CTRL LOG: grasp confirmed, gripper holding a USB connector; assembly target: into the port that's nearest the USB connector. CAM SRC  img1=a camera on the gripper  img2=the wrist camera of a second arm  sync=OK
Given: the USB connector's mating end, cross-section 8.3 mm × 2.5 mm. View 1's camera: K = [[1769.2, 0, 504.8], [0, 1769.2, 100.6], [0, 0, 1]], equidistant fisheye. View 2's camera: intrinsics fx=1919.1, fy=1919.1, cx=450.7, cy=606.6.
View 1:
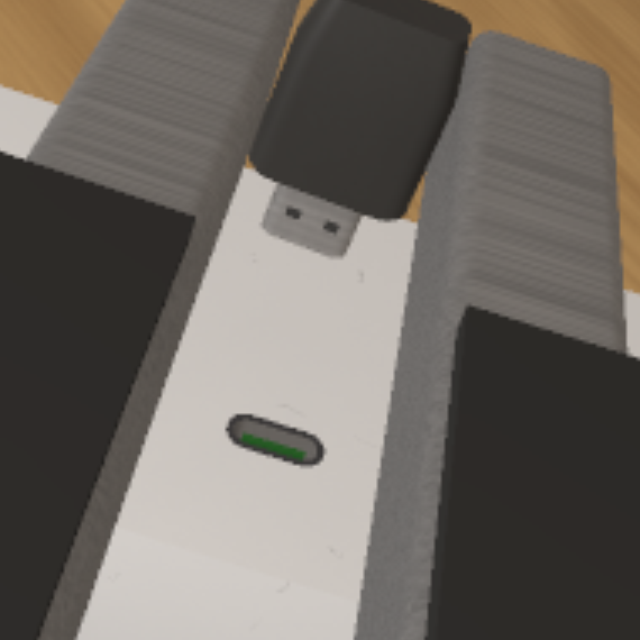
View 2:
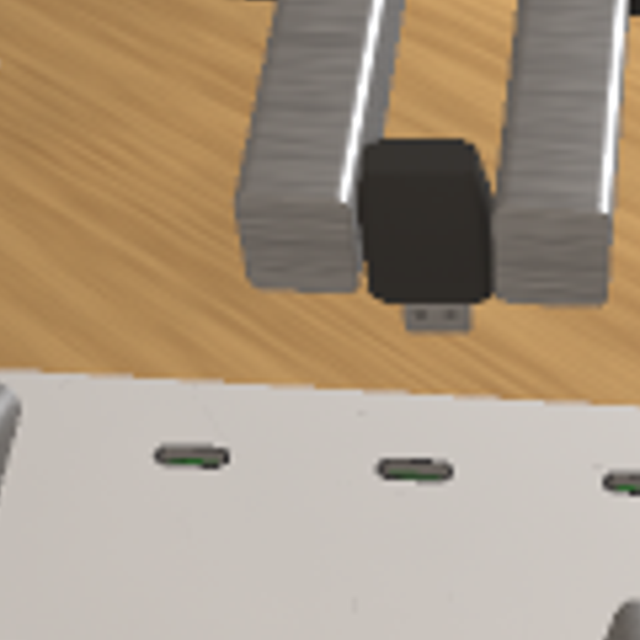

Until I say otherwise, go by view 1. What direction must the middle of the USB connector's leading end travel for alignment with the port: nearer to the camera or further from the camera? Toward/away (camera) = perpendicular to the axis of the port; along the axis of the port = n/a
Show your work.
View 1: lower end at (302, 240), port at (275, 440)
View 2: lower end at (439, 327), port at (414, 470)
Let g be the gap along the axis, d the offset away from view 1's camera, and s the offset to the right in view 1
s ≈ -4.0 mm
In view 1 it looks 18.1 mm out along the axis: 0.63 g + 0.77 d + 0.01 s = 18.1
In view 2 it looks 17.0 mm out along the axis: 0.77 g - 0.63 d + 0.12 s = 17.0
Solving: g = 25.1 mm, d = 3.0 mm
=> nearer
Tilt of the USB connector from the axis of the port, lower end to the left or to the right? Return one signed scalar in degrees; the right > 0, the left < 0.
-3
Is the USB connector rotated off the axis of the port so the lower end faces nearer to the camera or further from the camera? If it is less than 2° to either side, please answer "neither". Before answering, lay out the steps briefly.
If it were straight, the USB connector would be seen about 46° from end-on
It's seen about 56° from end-on
Its upper end leans 56 - 46 = 10° further from the camera, so its lower end points nearer to the camera
=> nearer
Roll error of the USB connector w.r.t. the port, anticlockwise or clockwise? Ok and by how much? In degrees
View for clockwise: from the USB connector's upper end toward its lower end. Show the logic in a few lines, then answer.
Across its lower end, its midline runs from (261, 224) to (344, 255)
Matched to the port, that would run from (261, 224) to (344, 255)
So it's rolled about 0°
=> 0°
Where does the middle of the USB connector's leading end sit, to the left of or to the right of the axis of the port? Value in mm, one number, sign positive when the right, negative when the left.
-4.0
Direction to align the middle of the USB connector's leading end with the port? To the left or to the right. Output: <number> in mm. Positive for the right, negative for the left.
4.0
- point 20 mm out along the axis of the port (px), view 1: (322, 312)
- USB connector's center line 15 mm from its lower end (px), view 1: (357, 110)
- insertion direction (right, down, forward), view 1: [-0.31, 0.73, 0.61]
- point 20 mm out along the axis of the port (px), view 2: (411, 344)
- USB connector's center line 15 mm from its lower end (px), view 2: (427, 233)
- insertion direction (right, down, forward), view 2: [0.01, 0.72, 0.69]
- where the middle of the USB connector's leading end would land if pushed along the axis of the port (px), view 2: (441, 487)
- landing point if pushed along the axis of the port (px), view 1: (245, 406)
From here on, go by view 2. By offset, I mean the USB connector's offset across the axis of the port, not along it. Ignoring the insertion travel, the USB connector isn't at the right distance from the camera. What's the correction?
Move it farther from the camera.
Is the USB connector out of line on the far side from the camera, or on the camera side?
On the camera side, 3.6 mm.
